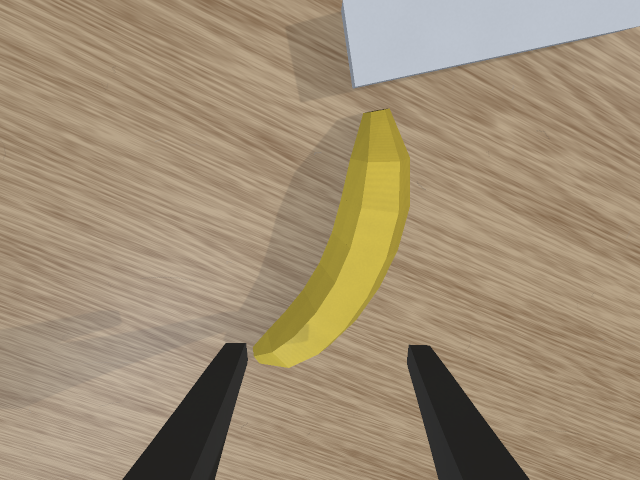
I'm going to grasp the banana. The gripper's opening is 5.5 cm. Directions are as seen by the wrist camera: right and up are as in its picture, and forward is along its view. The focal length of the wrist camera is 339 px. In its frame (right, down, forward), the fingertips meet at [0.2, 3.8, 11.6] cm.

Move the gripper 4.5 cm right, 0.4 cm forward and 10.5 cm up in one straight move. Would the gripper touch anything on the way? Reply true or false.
true

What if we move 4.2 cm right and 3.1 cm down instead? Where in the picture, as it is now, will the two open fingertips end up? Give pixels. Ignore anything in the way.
[368, 439] and [530, 442]

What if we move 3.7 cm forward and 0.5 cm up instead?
[264, 313] and [386, 314]

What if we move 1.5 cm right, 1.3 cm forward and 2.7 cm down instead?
[292, 410] and [437, 412]
